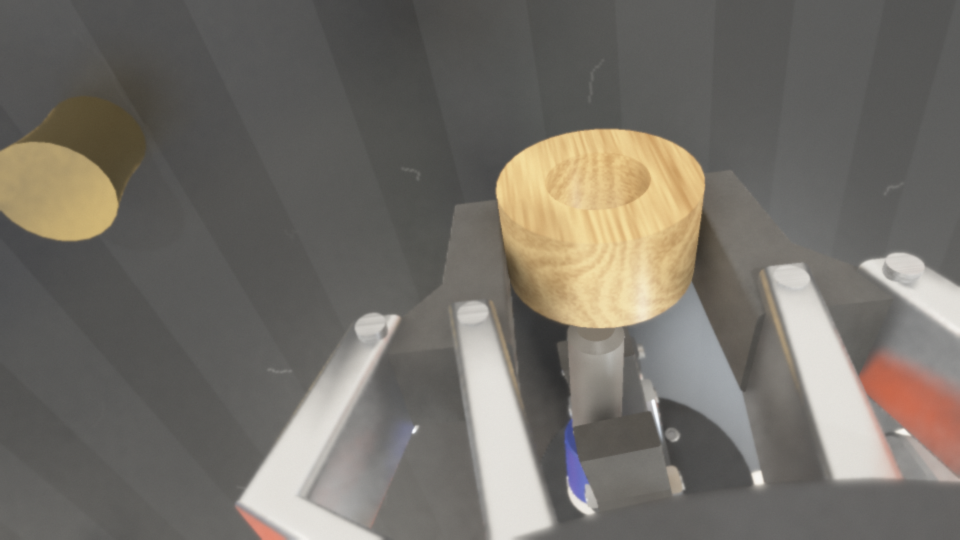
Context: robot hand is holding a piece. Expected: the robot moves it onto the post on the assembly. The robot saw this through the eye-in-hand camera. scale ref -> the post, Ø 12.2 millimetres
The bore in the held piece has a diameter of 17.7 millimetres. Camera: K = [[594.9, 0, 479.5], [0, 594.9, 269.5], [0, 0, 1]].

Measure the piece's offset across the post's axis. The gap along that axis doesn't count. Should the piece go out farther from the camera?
Yes
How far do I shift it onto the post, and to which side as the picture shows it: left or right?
0.6 mm to the left
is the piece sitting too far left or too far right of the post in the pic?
too far right
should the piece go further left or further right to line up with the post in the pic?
further left
